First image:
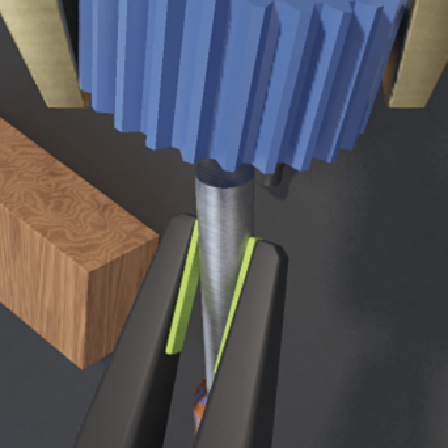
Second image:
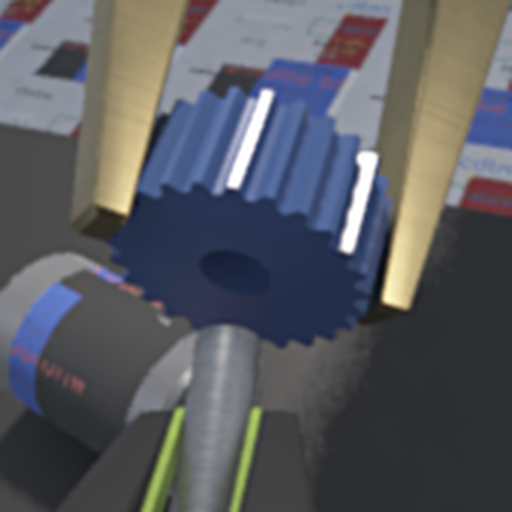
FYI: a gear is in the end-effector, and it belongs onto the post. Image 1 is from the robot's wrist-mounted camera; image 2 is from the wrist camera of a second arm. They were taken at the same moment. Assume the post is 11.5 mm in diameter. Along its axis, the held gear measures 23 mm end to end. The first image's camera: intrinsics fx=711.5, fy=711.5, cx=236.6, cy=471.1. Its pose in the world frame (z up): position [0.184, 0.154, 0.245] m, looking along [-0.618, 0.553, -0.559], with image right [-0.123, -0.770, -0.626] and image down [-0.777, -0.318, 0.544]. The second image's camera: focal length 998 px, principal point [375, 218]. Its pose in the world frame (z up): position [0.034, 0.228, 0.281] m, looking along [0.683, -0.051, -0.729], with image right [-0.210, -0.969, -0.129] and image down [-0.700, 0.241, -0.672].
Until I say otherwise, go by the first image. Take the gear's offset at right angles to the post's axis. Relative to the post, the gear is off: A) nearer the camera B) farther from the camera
B
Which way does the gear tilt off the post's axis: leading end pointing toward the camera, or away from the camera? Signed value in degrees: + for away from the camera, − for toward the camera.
1
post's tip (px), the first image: [224, 171]
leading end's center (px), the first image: [225, 86]
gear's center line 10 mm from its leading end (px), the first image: [235, 25]
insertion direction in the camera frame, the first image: [0.00, 0.58, 0.81]
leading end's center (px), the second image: [235, 273]
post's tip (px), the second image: [228, 340]
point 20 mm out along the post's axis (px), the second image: [241, 246]
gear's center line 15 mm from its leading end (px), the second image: [257, 212]
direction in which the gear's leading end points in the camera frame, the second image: [-0.19, 0.76, -0.62]
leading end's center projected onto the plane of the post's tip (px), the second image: [226, 344]
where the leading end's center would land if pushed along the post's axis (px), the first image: [226, 166]
